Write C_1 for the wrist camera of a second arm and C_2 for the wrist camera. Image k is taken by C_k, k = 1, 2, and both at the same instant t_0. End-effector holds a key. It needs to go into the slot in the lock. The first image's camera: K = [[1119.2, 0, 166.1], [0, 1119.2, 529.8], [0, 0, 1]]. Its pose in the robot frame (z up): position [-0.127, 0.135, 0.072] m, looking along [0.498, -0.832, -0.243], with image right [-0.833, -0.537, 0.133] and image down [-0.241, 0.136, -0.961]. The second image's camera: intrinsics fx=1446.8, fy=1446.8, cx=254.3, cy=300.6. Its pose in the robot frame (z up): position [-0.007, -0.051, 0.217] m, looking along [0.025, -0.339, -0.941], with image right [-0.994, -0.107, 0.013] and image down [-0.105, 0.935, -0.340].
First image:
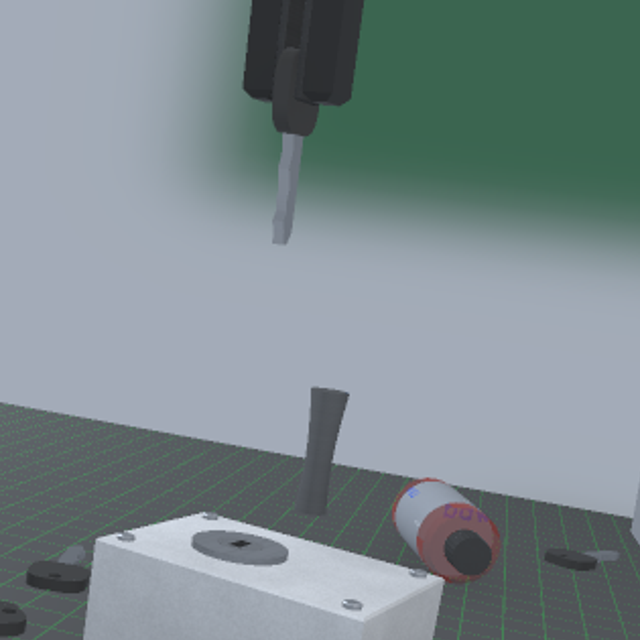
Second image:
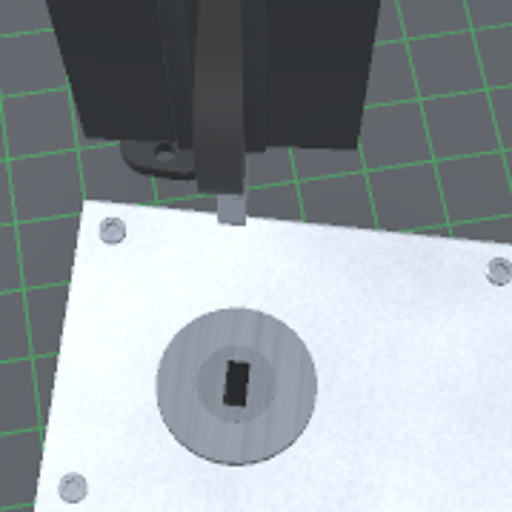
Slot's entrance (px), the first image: [240, 543]
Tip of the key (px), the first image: [279, 244]
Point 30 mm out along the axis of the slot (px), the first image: [258, 429]
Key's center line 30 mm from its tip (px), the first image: [295, 111]
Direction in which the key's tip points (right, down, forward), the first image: [-0.10, 0.96, 0.28]
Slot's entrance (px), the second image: [236, 383]
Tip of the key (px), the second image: [232, 216]
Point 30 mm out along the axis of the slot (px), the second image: [236, 320]
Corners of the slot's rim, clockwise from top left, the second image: [227, 360], [250, 362], [245, 407], [222, 405]
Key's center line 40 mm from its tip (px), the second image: [223, 38]
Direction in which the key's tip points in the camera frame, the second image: [0.00, 0.29, 0.96]
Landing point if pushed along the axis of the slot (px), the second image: [233, 409]
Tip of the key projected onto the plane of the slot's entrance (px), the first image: [232, 546]

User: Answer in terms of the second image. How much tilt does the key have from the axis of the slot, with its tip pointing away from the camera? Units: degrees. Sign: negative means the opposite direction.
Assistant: 3

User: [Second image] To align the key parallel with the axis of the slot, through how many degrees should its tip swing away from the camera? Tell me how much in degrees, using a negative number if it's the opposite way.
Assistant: -3

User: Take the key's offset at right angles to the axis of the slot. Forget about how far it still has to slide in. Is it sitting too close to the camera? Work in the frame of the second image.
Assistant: Yes

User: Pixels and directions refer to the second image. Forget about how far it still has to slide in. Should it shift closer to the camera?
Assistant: No
